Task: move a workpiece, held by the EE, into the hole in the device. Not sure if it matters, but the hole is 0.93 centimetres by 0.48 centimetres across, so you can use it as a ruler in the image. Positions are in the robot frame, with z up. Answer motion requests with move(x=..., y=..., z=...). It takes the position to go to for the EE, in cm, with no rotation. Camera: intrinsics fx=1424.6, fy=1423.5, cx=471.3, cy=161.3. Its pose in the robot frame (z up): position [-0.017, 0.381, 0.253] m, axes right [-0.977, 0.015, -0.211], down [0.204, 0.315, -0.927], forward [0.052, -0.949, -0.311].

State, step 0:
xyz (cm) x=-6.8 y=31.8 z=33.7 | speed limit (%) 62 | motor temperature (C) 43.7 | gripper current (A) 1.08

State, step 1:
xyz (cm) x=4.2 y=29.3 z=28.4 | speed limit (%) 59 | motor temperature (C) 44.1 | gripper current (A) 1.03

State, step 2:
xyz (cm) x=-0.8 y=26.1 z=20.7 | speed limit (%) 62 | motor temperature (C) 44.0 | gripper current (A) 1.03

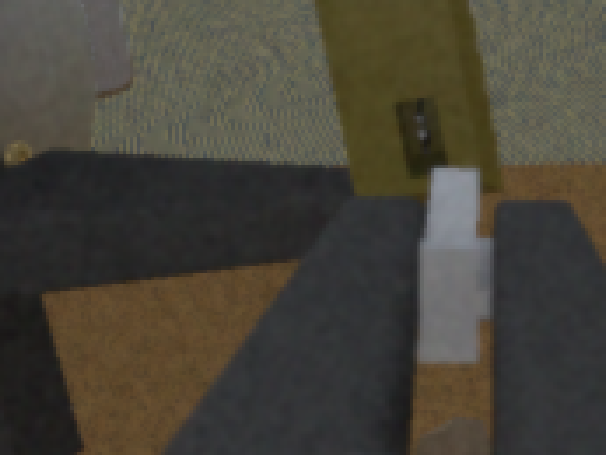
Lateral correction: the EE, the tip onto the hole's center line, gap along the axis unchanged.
move(x=-0.5, y=26.1, z=21.0)

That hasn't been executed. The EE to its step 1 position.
move(x=4.2, y=29.3, z=28.4)
